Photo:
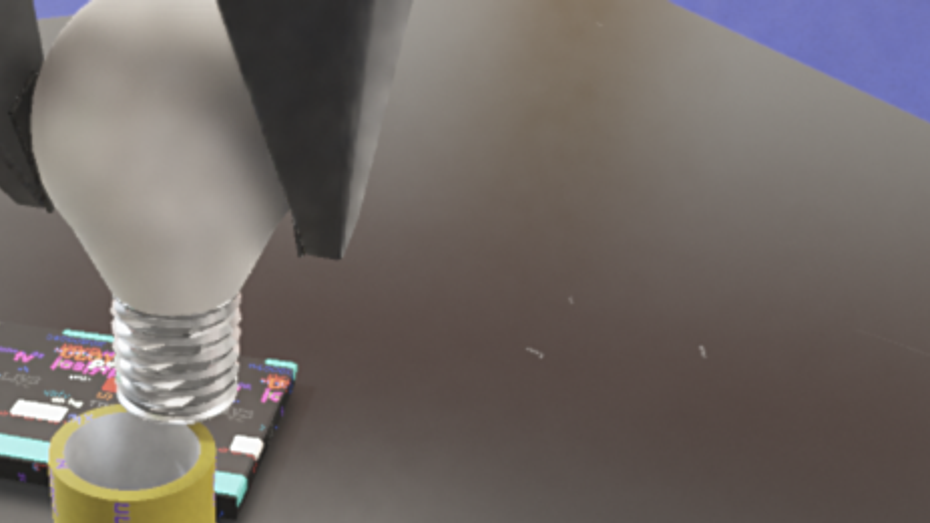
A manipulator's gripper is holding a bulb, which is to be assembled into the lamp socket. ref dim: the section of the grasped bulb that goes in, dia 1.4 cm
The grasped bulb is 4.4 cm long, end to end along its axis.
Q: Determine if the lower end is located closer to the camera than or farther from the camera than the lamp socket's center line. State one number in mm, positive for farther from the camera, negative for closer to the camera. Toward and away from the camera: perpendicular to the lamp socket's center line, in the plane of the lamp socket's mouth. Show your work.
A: Lower end at (177, 393), lamp socket at (131, 449)
Gap along the axis ≈ 0.9 mm
Pushed straight in, it lands at (177, 400)
Its miss has a component of 47.6 px farther from the camera
Scale that way ≈ 5.1 px/mm
Offset = 47.6 / 5.1 = 9.3 mm
So: 9.3
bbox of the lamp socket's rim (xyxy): [63, 411, 200, 490]
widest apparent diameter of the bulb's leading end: 119 px
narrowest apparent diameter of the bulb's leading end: 64 px
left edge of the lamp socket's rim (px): (63, 451)
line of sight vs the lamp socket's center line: 55 degrees
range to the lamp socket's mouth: 13.2 cm
